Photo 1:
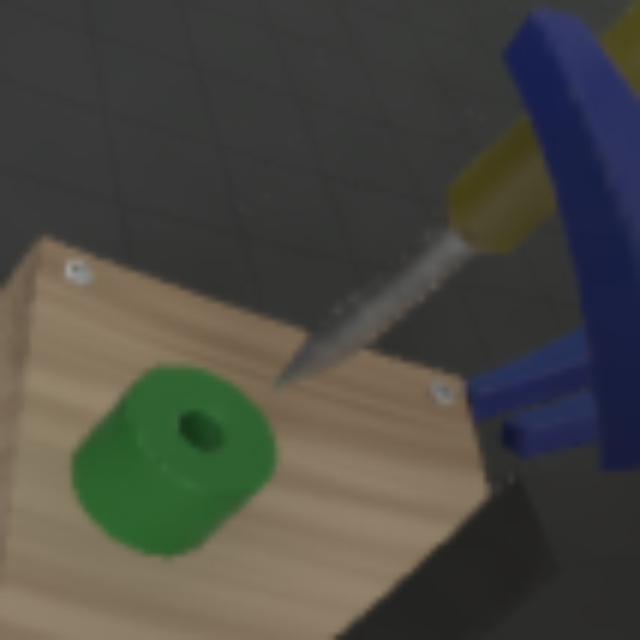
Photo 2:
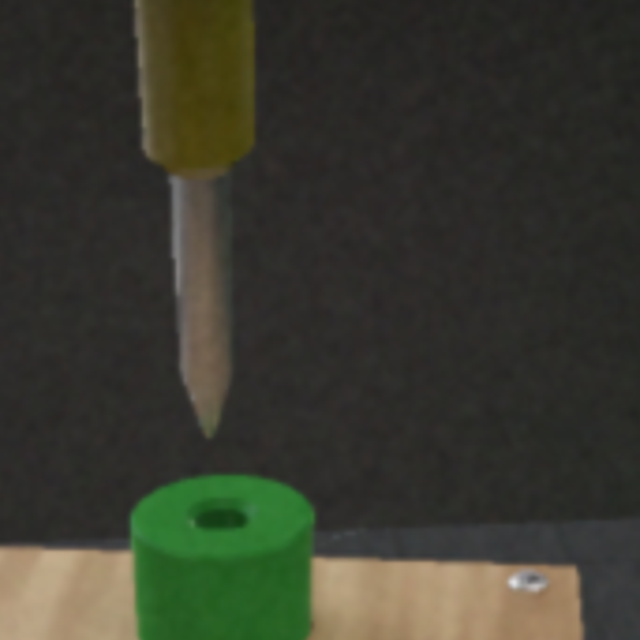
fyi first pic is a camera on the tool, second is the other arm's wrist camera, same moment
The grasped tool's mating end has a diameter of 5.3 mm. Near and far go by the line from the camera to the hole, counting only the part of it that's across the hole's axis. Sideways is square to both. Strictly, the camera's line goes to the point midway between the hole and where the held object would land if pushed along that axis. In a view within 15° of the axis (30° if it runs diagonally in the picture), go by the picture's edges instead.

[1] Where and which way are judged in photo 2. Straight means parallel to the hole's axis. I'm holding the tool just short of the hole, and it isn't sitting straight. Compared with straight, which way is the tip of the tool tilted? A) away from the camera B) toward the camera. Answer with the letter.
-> A
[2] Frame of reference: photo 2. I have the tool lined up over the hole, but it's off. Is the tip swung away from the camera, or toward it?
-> Away from the camera.
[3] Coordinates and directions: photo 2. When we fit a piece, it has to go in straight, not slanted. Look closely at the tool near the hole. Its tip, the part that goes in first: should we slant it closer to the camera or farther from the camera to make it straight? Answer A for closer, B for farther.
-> A
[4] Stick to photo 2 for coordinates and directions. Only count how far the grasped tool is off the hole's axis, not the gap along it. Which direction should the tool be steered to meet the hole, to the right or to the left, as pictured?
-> It should be steered to the right.
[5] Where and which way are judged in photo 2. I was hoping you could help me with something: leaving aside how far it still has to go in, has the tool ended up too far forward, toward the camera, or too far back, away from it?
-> forward
